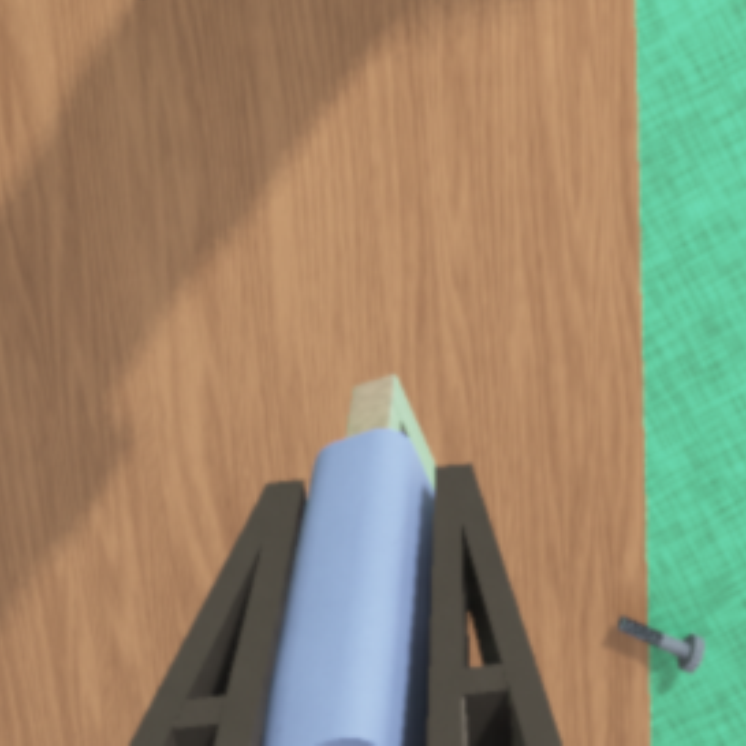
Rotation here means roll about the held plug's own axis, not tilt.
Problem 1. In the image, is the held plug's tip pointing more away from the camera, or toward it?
Away
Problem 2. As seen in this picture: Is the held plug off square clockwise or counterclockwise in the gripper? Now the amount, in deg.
16° counterclockwise
